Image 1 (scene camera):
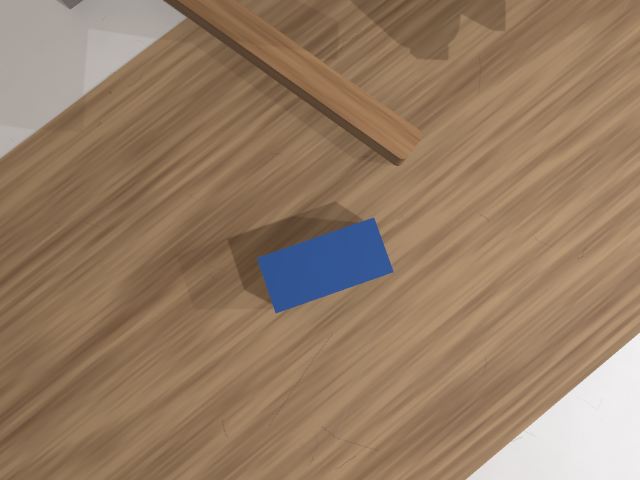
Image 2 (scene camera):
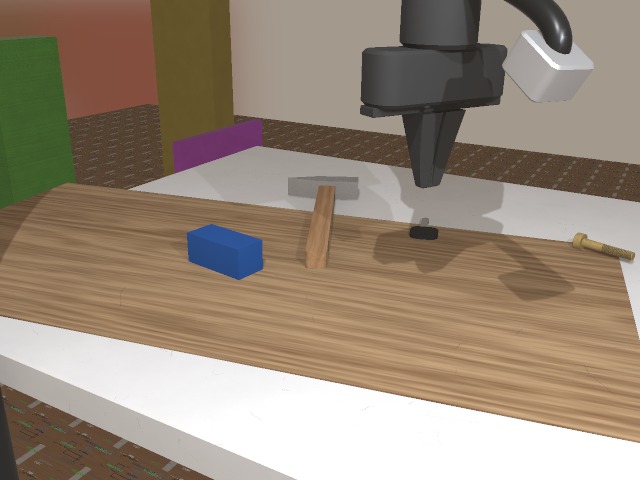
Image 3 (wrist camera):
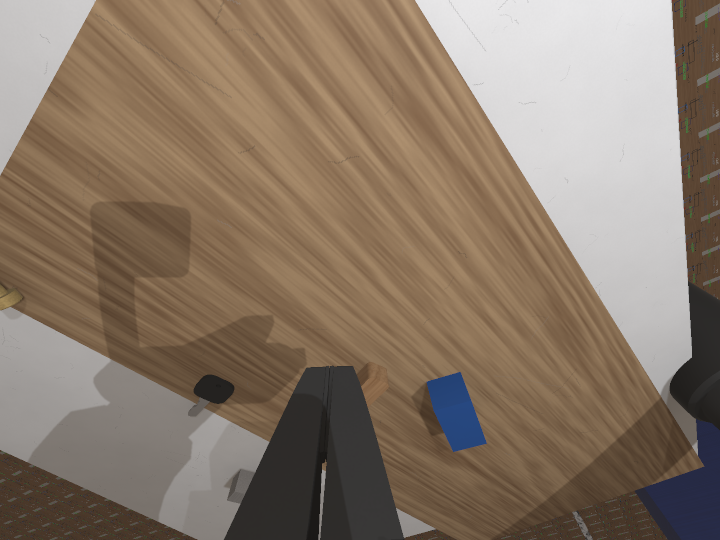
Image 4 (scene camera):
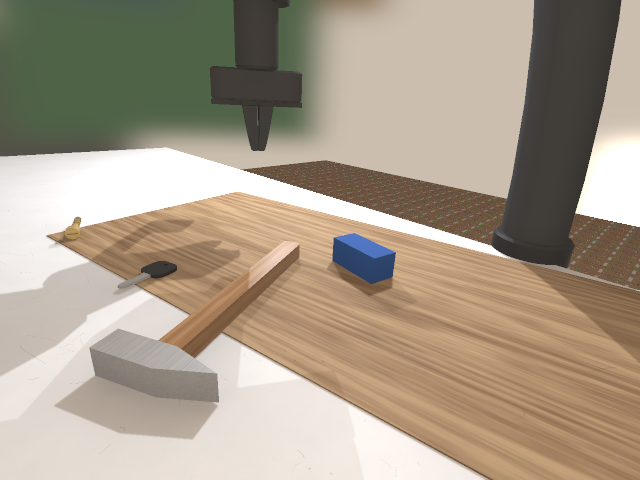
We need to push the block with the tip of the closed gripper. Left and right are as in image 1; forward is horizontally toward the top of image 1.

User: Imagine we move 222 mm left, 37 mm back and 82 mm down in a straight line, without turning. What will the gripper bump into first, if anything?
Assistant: Nothing
